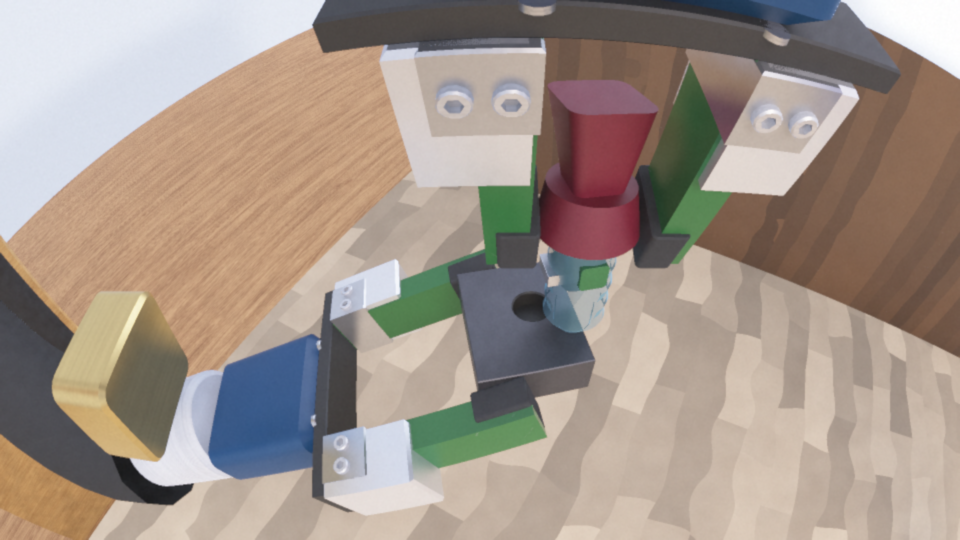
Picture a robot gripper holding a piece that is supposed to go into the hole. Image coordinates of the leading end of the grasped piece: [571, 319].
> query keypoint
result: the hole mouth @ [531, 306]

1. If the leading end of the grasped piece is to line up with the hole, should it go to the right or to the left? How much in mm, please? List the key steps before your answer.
Leading end at [571, 319], hole at [531, 306]
Gap along the axis ≈ 0.2 mm
Pushed straight in, it lands at [571, 320]
Its miss has a component of 41.1 px to the right
Scale that way ≈ 2.99 px/mm
Offset = 41.1 / 2.99 = 13.7 mm
Answer: 13.7 mm left
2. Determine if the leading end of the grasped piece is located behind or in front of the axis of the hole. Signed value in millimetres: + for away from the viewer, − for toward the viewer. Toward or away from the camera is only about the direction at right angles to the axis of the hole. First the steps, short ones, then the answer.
Leading end at [571, 319], hole at [531, 306]
Gap along the axis ≈ 0.2 mm
Pushed straight in, it lands at [571, 320]
Its miss has a component of 9.7 px toward the viewer
Scale that way ≈ 2.27 px/mm
Offset = 9.7 / 2.27 = 4.3 mm
Answer: -4.3
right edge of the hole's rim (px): [550, 308]
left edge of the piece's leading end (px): [555, 318]
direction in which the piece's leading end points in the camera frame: [0.05, 0.72, 0.69]
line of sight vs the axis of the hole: 42°
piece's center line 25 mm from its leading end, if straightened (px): [580, 264]
